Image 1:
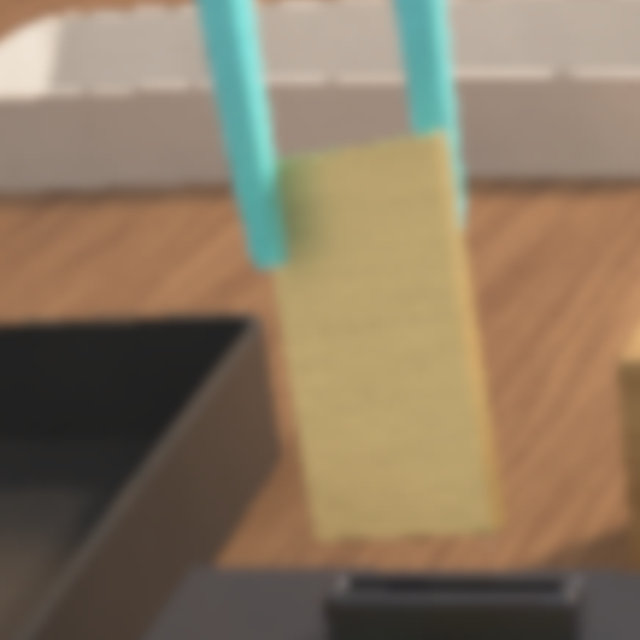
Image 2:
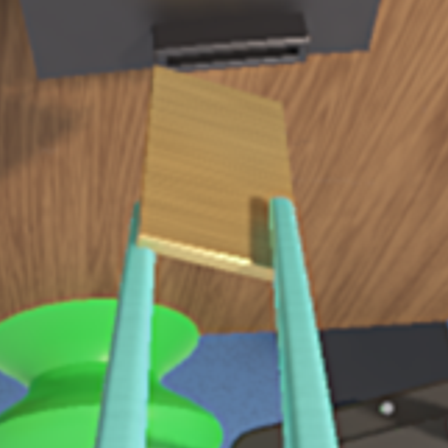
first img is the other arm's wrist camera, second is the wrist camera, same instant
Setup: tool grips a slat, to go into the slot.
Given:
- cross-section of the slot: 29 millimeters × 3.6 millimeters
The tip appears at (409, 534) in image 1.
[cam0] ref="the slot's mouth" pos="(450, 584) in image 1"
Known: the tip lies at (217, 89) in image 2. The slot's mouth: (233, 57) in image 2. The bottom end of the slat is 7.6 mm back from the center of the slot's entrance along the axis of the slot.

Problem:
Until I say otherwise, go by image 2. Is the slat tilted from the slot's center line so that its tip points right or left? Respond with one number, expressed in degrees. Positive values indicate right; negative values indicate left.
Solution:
5

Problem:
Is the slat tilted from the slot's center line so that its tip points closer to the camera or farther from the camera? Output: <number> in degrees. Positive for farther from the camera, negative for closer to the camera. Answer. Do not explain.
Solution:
17

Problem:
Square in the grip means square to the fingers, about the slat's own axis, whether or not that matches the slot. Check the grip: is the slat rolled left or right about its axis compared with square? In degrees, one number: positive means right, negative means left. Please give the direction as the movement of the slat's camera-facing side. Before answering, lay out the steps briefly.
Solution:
Across its tip, its midline runs from (152, 70) to (279, 107)
Square in the fingers, that would run from (149, 90) to (284, 89)
So it's rolled about 20° right
Answer: 20

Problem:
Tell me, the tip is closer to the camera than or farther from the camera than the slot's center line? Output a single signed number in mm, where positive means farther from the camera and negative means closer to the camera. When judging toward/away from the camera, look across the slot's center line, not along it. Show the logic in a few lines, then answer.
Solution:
Image 2: tip at (217, 89), slot at (233, 57)
Image 1: tip at (409, 534), slot at (450, 584)
Let g be the gap along the axis, d the offset away from image 2's camera, and s the offset to the right in image 2
s ≈ -4.5 mm
In image 2 it looks 5.9 mm out along the axis: 0.76 g + 0.65 d + 0.01 s = 5.9
In image 1 it looks 6.9 mm out along the axis: 0.89 g - 0.46 d - 0.07 s = 6.9
Solving: g = 7.6 mm, d = 0.3 mm
Answer: 0.3

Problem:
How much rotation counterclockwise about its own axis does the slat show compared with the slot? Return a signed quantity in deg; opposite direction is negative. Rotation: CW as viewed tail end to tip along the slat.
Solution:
-20

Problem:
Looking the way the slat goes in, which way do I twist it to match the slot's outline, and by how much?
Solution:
Counterclockwise, 20°
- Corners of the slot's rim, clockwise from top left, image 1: (346, 576), (562, 579), (557, 592), (339, 589)
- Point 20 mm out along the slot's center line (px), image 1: (433, 444)
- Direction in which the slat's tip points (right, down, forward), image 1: [0.14, 0.95, 0.27]
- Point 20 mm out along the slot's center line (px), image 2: (246, 132)
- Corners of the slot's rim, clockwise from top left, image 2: (165, 57), (300, 47), (298, 58), (166, 69)
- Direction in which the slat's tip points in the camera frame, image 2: [-0.01, -0.69, 0.73]
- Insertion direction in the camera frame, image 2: [-0.13, -0.86, 0.50]
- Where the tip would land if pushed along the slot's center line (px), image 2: (212, 62)
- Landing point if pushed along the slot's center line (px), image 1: (415, 587)

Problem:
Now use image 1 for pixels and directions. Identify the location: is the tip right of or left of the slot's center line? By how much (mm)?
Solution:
Left, 4.5 mm

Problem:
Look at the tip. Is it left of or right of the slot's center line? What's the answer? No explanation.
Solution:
Left
